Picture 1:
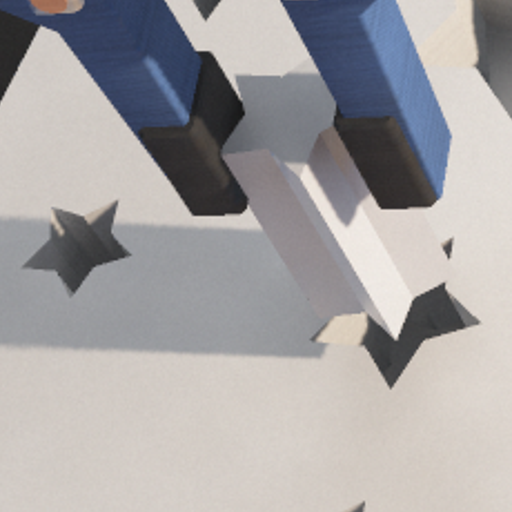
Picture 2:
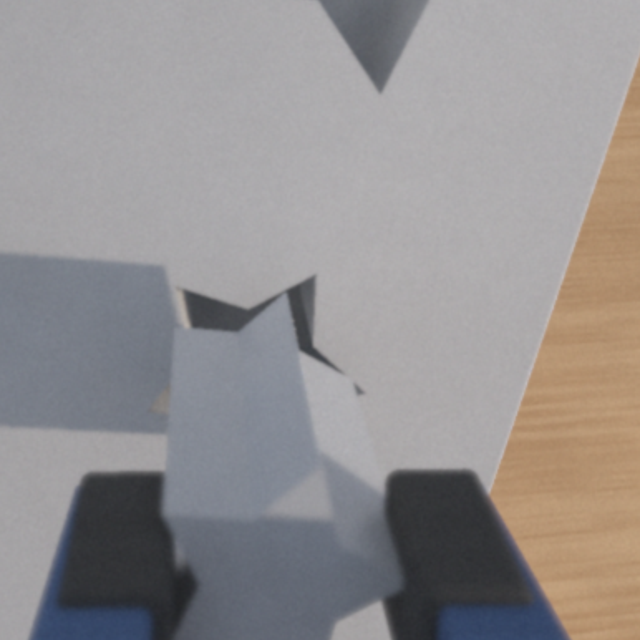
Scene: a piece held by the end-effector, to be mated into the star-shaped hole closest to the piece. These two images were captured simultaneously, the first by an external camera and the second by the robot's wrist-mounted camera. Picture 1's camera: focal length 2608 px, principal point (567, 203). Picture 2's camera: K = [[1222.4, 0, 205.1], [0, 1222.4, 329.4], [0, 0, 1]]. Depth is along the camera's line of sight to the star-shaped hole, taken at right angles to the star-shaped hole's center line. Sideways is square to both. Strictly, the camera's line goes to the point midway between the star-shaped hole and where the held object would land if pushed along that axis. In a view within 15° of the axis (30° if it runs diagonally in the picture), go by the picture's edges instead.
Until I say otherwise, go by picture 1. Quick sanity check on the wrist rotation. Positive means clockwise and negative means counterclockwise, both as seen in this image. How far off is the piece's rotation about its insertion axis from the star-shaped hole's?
-13°
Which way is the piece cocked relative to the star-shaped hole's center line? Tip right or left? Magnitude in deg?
0 deg
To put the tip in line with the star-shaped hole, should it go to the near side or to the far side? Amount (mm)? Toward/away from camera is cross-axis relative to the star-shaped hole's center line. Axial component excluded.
Near side, 1.1 mm
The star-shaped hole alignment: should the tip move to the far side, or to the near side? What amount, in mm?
Near side, 1.1 mm
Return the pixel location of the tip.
(384, 277)
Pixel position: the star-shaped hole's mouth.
(396, 307)
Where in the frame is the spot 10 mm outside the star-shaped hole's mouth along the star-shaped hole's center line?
(377, 273)
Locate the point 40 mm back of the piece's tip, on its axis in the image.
(298, 128)
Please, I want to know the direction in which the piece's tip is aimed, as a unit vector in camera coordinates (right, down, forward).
[0.24, 0.53, 0.81]
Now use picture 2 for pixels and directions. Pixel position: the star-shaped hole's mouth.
(253, 369)
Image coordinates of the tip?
(254, 380)
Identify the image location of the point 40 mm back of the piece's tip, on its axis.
(273, 559)
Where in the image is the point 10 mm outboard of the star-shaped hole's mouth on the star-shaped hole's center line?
(256, 402)
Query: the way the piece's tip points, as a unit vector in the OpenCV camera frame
[0.00, -0.34, 0.94]
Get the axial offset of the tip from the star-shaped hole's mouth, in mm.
6.5 mm
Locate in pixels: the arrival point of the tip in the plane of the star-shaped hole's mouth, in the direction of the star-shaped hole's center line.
(252, 359)
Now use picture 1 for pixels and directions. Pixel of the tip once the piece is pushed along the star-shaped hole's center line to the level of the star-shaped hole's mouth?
(397, 299)
